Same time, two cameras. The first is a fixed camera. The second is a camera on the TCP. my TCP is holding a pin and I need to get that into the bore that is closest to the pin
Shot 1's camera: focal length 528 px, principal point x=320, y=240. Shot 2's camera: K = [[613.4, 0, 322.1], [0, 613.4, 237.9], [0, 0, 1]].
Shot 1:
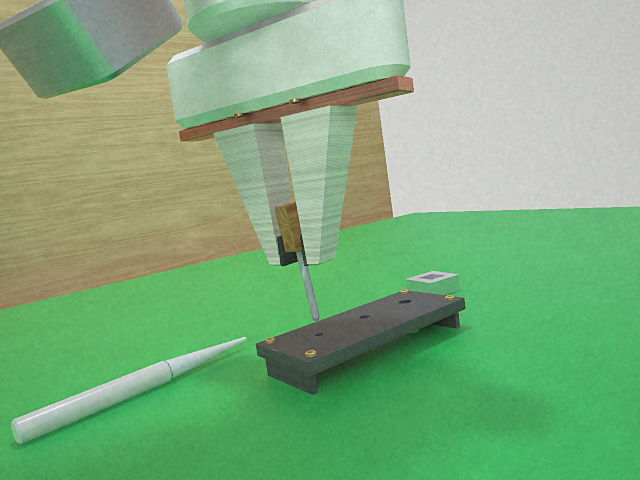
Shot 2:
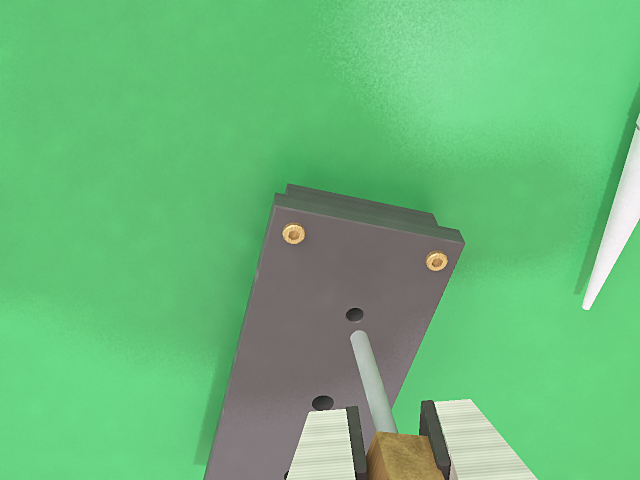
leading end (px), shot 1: x=317, y=321
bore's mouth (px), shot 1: x=319, y=334
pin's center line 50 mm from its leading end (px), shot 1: x=293, y=223
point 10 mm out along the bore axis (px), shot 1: x=316, y=314
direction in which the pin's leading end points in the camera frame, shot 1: [0.23, 0.96, 0.14]
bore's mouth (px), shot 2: x=354, y=315
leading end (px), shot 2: x=357, y=331
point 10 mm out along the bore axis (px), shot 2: x=359, y=342
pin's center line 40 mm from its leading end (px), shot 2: x=397, y=464
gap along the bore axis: 6.6 mm
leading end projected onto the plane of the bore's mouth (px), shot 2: x=353, y=313
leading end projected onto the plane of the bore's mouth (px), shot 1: x=319, y=334
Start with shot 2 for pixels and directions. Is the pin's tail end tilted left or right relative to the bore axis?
right
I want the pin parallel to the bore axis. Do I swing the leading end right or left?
right
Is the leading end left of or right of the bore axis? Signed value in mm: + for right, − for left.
-0.2
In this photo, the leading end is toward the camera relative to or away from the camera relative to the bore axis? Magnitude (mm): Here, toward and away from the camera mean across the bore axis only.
toward, 0.6 mm
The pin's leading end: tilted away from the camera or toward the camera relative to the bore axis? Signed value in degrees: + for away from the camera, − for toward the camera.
+3
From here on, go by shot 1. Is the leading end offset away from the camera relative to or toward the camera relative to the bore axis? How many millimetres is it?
toward, 0.6 mm
